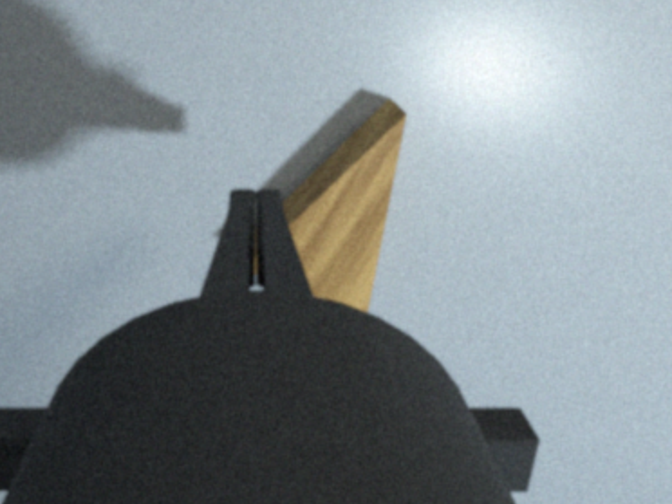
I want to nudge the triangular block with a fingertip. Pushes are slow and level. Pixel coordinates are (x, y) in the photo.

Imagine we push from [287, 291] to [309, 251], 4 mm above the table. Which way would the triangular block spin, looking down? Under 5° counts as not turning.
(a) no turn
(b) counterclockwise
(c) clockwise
a
